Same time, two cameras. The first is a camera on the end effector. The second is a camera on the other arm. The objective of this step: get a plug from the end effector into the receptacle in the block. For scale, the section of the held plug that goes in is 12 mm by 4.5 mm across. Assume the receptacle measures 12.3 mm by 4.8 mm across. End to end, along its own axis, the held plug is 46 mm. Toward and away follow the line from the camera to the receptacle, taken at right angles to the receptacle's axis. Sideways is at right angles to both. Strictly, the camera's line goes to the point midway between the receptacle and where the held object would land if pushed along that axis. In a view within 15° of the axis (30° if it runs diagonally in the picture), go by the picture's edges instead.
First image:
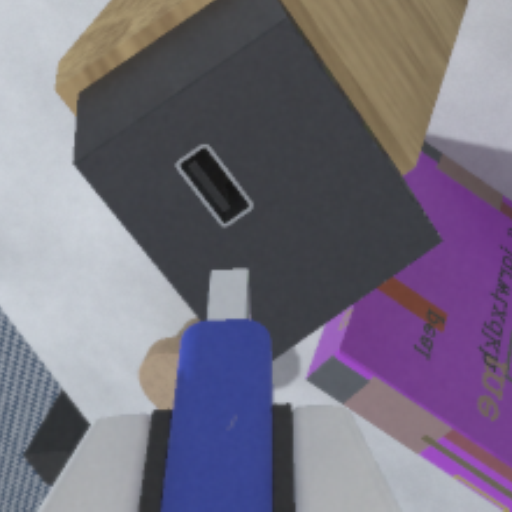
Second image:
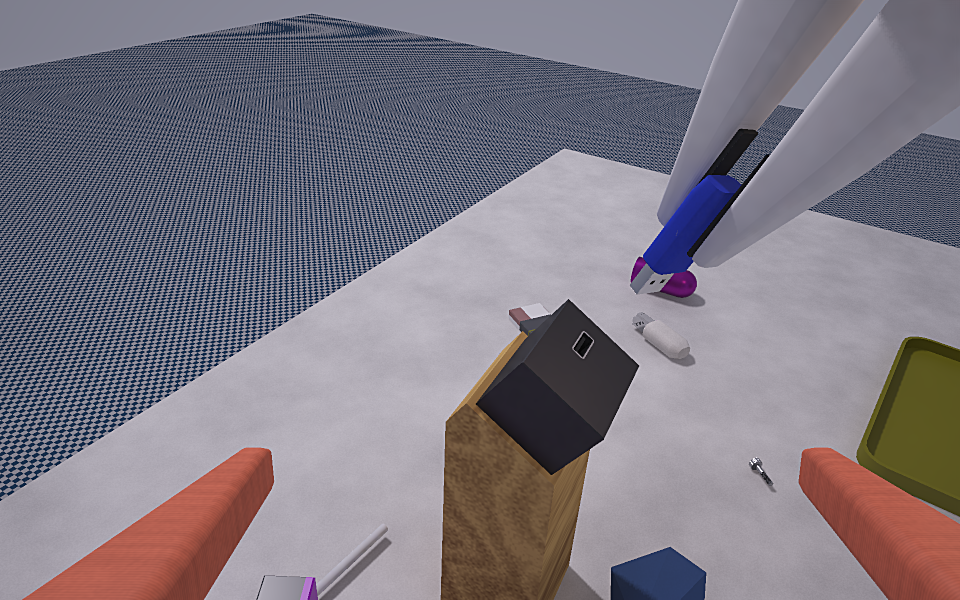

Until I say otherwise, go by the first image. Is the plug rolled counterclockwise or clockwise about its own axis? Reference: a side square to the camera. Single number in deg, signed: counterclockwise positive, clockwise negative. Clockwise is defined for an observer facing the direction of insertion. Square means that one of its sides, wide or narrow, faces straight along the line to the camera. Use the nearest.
+5

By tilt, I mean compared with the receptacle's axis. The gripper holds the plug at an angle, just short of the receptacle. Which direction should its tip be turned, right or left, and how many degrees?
Left, 9 degrees

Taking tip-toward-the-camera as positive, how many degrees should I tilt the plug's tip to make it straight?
-4 degrees

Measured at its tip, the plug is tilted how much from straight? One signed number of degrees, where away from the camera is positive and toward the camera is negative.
-4°

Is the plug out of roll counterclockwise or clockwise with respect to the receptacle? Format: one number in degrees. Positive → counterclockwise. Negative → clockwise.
-31

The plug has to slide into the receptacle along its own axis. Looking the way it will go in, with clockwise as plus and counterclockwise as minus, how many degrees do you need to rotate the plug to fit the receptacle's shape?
-31°
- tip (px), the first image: [231, 311]
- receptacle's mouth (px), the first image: [214, 185]
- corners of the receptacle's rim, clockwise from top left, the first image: [178, 164], [205, 146], [250, 206], [224, 224]
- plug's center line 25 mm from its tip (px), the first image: [223, 476]
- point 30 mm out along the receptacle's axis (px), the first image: [238, 290]
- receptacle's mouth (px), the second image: [583, 344]
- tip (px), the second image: [644, 288]
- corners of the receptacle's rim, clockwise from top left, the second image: [584, 331], [593, 340], [582, 357], [573, 348]
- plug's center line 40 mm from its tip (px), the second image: [715, 198]
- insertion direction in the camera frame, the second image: [-0.53, 0.56, 0.63]
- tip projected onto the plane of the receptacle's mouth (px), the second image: [581, 341]
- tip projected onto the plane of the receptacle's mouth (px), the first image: [206, 186]

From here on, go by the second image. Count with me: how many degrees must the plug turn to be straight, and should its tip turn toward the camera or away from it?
2 degrees, toward the camera.

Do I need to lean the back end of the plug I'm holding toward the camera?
No.

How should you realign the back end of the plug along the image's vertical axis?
Tilt it down
